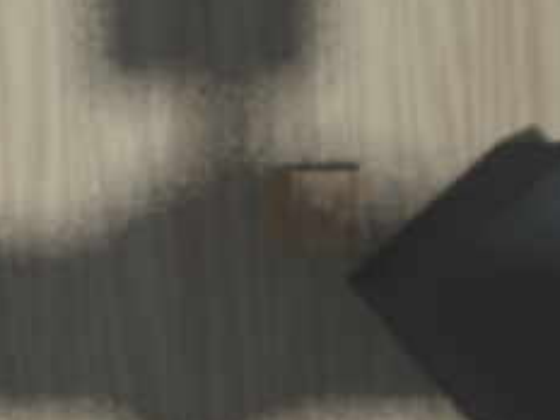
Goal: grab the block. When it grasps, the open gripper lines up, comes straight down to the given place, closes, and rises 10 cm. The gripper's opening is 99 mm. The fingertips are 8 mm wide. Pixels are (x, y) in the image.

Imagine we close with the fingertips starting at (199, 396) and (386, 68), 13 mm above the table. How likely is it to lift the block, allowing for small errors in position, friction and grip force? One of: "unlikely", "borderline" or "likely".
likely
